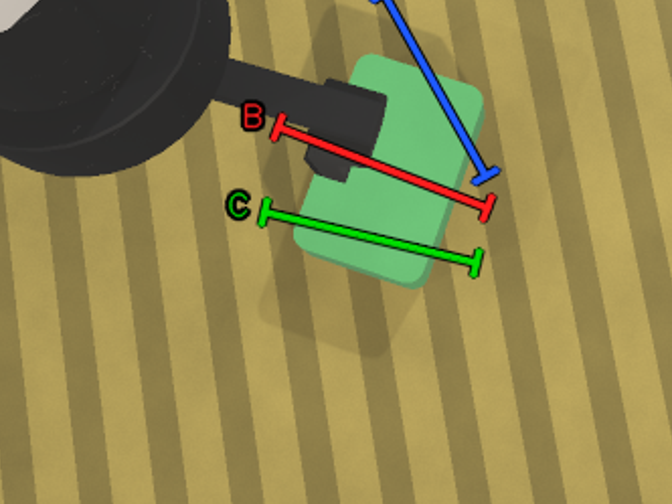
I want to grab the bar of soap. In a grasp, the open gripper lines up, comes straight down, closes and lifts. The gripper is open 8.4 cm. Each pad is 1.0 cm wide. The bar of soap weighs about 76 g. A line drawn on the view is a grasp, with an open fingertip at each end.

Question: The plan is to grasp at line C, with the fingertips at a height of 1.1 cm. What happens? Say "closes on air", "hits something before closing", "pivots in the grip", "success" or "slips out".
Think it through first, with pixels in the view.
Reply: Open fingertips: (264, 212) and (476, 262)
Way in: clear.
The fingers overlap it by 1.2 cm from their tips.
Width at the pads: 5.1 cm
Once gripped, the pads press on it head-on.
Weight: about 76 g
Center of mass: (392, 172), 2.7 cm horizontally from the middle of where it's gripped
The pads can hold that.
Answer: success
